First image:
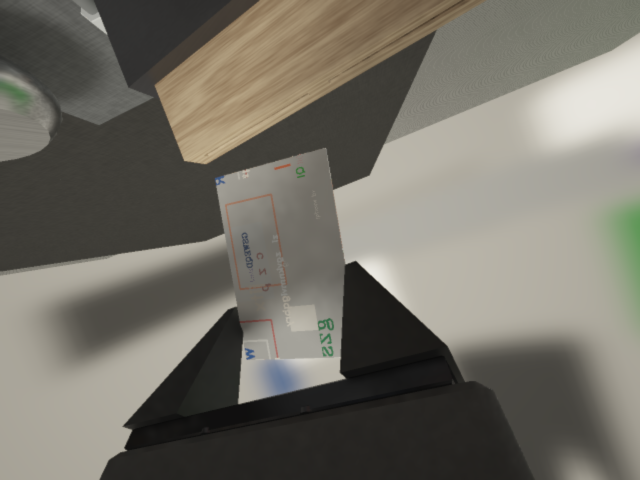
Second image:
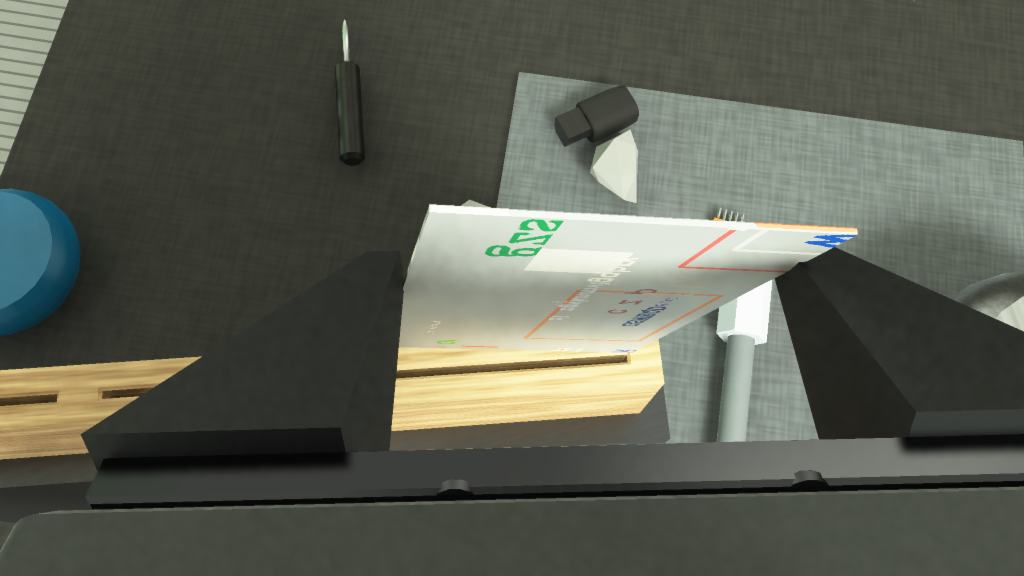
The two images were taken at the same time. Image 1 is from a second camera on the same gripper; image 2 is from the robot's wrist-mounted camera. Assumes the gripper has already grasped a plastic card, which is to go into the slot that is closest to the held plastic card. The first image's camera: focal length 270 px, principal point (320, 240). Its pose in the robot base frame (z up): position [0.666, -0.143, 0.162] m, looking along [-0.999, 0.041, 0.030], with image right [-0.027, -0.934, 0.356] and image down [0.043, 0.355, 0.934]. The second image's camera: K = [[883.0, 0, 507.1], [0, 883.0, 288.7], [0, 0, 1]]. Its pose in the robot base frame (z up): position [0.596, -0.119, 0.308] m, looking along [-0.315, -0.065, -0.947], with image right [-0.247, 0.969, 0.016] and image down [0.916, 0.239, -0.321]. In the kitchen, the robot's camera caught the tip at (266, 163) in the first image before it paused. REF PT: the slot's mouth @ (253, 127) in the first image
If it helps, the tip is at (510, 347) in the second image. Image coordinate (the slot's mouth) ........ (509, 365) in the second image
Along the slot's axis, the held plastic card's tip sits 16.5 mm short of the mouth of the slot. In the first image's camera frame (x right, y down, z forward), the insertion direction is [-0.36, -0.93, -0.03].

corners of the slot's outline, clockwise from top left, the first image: (206, 154), (306, 94), (307, 96), (209, 155)
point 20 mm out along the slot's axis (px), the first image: (270, 171)
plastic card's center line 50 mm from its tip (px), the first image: (286, 277)
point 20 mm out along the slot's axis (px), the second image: (510, 342)
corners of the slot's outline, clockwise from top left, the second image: (391, 370), (624, 353), (625, 361), (391, 378)
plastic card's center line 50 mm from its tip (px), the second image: (574, 291)
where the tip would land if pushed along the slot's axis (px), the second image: (509, 366)
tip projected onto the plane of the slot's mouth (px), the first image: (252, 127)
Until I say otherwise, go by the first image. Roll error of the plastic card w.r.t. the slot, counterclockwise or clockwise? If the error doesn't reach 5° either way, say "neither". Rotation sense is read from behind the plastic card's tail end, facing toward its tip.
neither
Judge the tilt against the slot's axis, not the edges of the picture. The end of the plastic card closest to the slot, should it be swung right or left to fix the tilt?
It should be swung left.
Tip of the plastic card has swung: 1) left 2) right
2
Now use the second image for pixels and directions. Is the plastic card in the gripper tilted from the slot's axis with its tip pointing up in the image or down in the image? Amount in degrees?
up, 4°
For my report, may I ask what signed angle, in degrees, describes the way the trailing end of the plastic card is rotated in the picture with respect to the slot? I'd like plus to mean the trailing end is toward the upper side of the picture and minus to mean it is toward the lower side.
-4°
